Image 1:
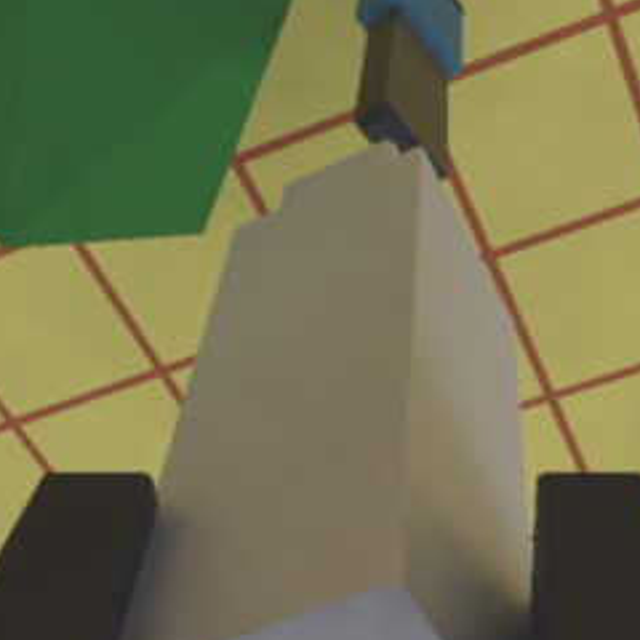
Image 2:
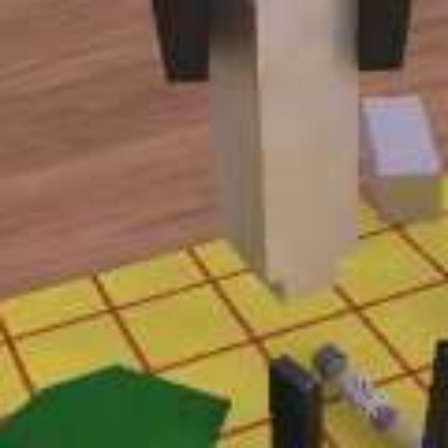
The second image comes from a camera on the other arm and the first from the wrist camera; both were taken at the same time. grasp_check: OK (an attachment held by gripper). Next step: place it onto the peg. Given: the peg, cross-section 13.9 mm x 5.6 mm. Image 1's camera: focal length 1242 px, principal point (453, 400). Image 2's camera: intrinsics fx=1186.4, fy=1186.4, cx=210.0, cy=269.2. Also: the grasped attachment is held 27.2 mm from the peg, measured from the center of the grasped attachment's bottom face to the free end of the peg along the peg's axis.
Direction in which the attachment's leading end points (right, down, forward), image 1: [0.00, -0.59, 0.81]
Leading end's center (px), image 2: (286, 272)
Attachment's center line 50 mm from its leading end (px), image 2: (281, 73)
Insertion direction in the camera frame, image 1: [0.00, -0.59, 0.81]
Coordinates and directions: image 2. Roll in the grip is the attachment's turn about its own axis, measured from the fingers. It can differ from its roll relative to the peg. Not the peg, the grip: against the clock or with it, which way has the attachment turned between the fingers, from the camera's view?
against
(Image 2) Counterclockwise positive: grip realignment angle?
-25°
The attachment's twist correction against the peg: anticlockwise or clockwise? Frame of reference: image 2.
The twist correction is anticlockwise.
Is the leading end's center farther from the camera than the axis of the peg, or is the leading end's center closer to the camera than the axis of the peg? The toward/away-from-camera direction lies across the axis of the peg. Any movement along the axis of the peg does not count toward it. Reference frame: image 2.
Farther
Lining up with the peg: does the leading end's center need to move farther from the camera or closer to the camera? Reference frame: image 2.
Closer
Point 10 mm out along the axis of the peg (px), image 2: (293, 335)
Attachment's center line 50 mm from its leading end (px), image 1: (352, 531)
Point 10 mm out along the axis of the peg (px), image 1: (397, 188)
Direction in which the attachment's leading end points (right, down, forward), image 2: [0.06, 0.81, 0.58]
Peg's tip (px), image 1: (400, 154)
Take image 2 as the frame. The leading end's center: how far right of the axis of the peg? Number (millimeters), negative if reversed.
-1
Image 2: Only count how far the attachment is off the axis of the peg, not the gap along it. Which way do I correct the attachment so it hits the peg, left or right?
right
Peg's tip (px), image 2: (294, 367)
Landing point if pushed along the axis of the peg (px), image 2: (288, 363)
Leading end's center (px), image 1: (381, 241)
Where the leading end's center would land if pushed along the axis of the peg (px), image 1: (390, 143)
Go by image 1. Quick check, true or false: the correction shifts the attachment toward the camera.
False
